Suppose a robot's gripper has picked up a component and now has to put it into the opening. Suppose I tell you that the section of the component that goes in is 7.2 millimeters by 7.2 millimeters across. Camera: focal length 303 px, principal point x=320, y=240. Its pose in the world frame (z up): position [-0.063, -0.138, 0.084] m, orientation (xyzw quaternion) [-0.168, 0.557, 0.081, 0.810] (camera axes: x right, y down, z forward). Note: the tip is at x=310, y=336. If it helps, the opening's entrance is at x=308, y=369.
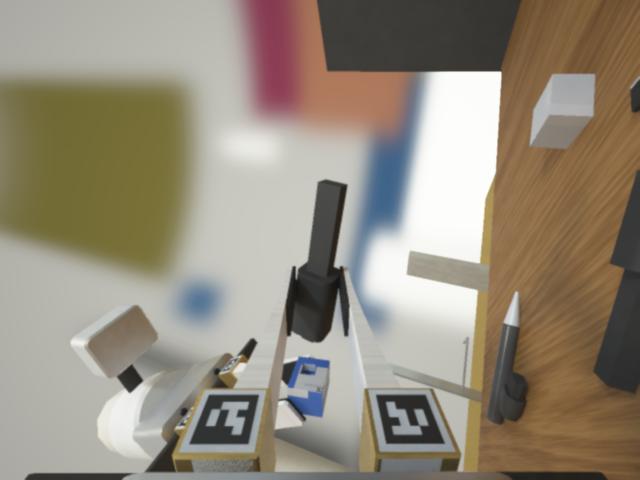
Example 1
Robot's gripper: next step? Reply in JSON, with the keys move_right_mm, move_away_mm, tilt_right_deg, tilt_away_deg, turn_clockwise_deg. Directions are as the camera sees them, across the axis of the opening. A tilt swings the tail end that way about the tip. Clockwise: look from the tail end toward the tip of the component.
{"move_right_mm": -0.9, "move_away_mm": -6.6, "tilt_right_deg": -7, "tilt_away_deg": 4, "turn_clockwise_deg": -16}
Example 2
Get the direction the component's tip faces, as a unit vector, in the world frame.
[0.02, 1.00, 0.08]
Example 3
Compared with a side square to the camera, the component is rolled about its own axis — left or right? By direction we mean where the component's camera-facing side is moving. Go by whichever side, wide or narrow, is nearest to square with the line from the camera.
Left
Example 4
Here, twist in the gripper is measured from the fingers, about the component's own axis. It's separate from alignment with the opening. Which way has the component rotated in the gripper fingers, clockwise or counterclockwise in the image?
Clockwise
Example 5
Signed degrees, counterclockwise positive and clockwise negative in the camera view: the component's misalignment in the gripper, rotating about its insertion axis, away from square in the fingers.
-27.4°
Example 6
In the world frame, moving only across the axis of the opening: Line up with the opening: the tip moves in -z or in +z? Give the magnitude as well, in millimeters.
1.8 mm -z
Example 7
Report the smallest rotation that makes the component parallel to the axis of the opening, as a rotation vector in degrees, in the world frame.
[-8, 0, 1]
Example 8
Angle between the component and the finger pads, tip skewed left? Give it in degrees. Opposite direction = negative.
+7.1
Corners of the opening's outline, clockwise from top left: x=303, y=363, x=317, y=365, x=314, y=376, x=299, y=373
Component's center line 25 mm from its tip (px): x=315, y=298
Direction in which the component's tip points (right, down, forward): [-0.13, 0.91, 0.40]
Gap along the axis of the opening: 16.0 mm
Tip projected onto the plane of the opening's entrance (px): x=310, y=360
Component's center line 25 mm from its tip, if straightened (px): x=310, y=296
